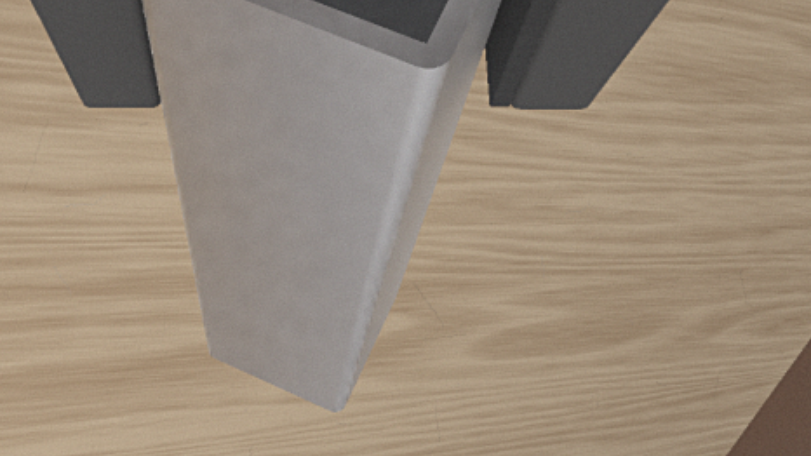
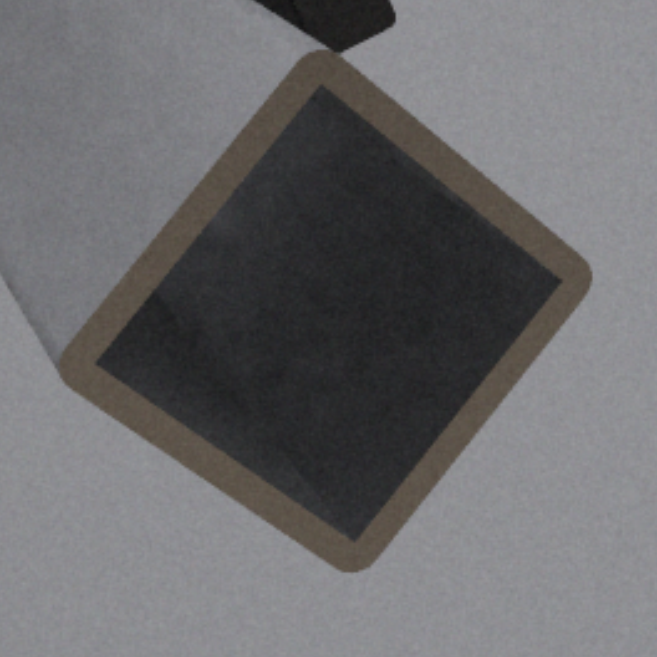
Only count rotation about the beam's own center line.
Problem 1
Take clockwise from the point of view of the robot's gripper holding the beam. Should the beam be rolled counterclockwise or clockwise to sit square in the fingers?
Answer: counterclockwise

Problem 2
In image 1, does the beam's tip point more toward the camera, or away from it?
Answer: away
